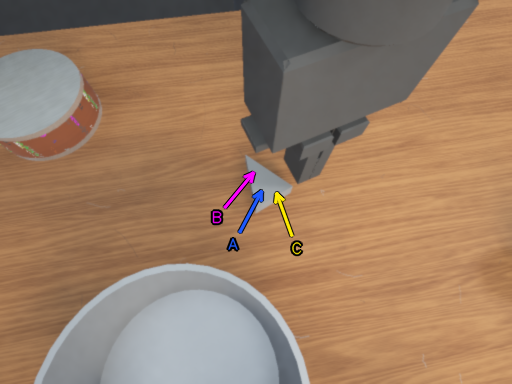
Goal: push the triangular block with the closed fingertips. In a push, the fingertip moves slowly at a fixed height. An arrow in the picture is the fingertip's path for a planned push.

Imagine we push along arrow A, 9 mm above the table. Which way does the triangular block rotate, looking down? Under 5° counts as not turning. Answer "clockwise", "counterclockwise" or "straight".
counterclockwise
